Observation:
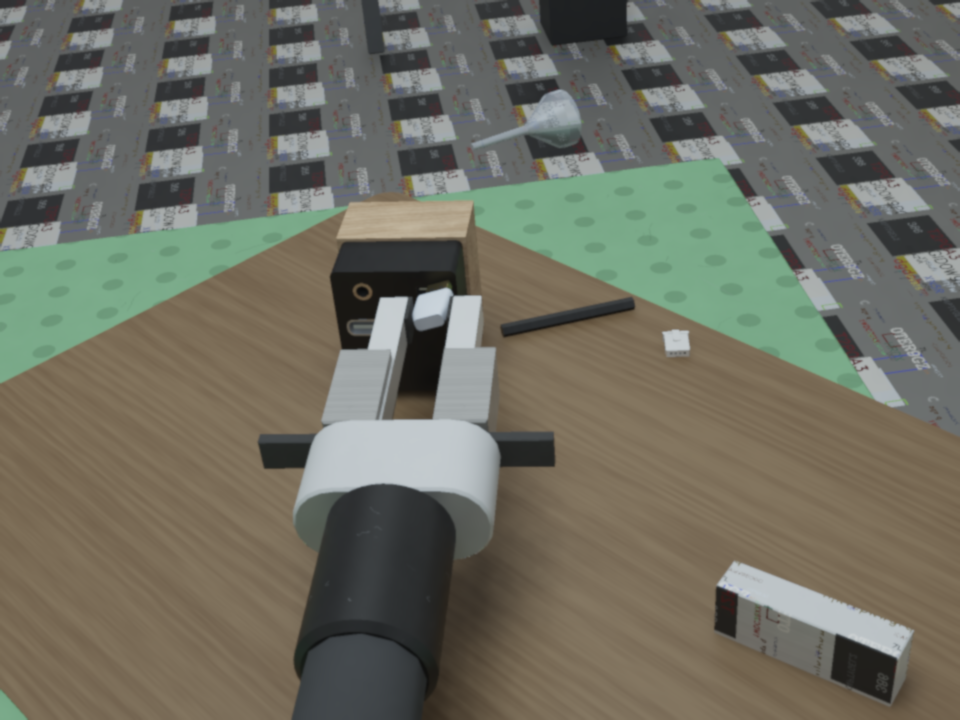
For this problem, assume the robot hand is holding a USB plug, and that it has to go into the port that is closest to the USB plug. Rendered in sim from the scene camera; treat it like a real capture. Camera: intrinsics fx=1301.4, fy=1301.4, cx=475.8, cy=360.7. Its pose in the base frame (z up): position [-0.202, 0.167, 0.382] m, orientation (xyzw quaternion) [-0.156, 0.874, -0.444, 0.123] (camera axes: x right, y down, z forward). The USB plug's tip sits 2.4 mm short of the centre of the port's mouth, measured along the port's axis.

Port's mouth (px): (428, 291)
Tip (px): (439, 286)
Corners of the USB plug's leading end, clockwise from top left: (427, 285), (448, 279), (452, 287), (430, 292)
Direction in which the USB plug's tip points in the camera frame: [0.13, -0.56, 0.82]
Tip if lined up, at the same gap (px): (428, 293)
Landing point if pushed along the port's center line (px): (440, 283)

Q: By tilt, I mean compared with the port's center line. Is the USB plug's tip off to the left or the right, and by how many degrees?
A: The right, 2°

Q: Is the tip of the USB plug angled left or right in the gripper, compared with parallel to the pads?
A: Right

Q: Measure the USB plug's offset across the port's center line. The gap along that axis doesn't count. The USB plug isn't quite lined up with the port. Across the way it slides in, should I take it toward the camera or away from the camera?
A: away

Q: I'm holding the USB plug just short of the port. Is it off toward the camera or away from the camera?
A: It's off toward the camera.

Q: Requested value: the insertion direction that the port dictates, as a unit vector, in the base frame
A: [0.28, -0.96, 0.00]

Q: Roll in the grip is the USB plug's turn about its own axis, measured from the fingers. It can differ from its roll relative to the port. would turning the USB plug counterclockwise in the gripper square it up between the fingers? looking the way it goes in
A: no

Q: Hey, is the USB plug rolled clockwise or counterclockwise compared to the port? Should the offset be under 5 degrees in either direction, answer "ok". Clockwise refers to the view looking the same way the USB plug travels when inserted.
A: Counterclockwise

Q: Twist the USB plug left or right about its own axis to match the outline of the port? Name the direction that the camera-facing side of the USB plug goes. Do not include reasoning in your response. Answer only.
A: Right

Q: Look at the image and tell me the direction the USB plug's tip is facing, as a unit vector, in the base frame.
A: [0.26, -0.97, -0.03]

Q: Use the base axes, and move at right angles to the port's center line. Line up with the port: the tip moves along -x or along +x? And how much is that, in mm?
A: +x, 6.3 mm
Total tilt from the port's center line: 2 degrees
